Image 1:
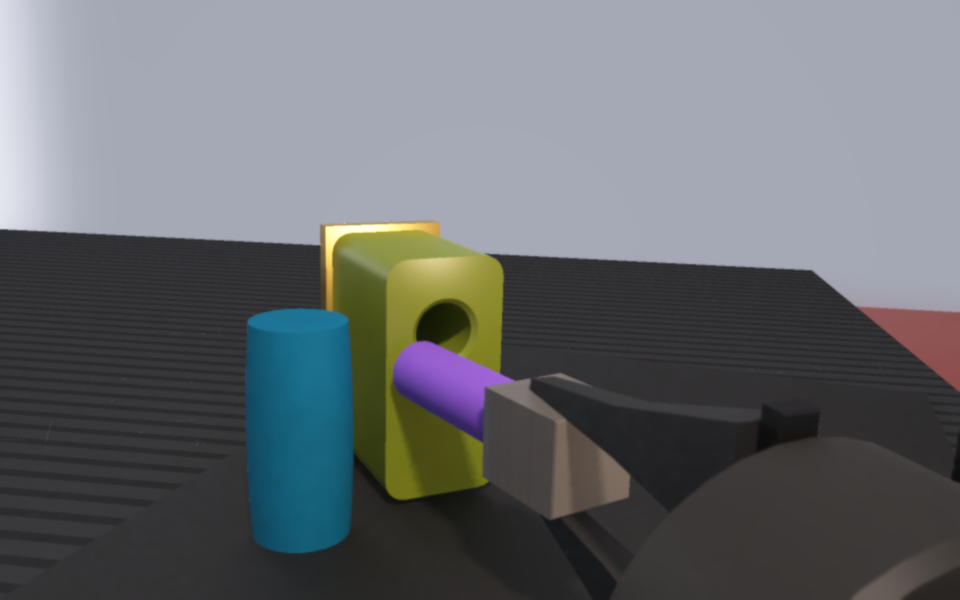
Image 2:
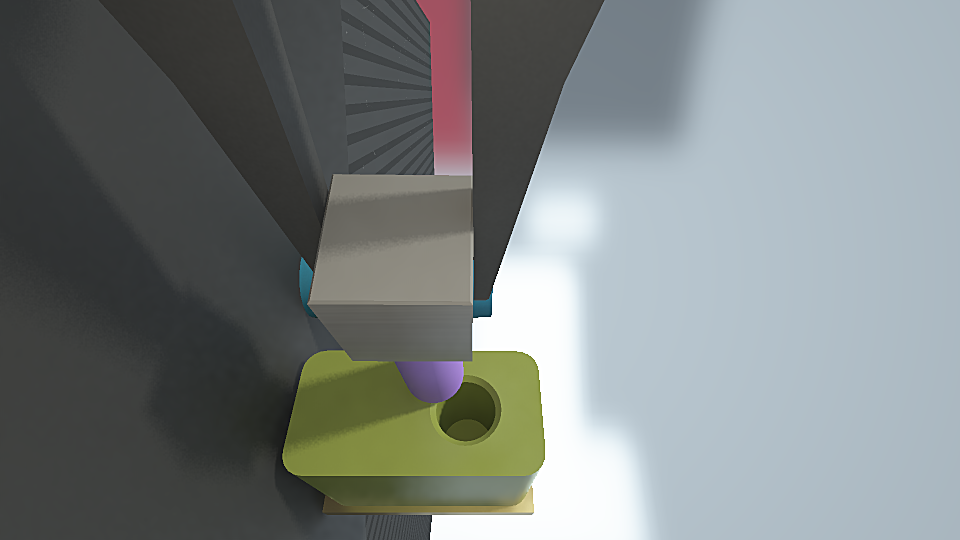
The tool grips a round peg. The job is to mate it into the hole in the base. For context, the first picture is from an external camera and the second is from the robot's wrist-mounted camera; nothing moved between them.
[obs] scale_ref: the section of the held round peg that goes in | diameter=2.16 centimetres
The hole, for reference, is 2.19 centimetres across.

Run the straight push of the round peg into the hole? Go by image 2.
Not yet. Tilt the round peg's tail end 8 degrees away from the camera, pivoting on its tip. Move the round peg 9.8 mm right and 13.7 mm towards the camera. Then guide it straight in.
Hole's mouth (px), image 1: (445, 333)
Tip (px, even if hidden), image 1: (417, 369)
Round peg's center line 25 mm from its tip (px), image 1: (453, 388)
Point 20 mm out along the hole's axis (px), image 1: (469, 347)
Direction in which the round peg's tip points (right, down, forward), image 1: [-0.55, -0.19, 0.82]
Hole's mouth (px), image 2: (465, 408)
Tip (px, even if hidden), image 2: (434, 374)
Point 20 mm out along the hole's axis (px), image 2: (464, 388)
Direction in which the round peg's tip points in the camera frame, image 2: [-0.01, 0.46, 0.89]
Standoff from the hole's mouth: 2.4 mm
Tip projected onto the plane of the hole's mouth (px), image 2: (435, 377)
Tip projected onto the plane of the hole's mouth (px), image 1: (414, 367)
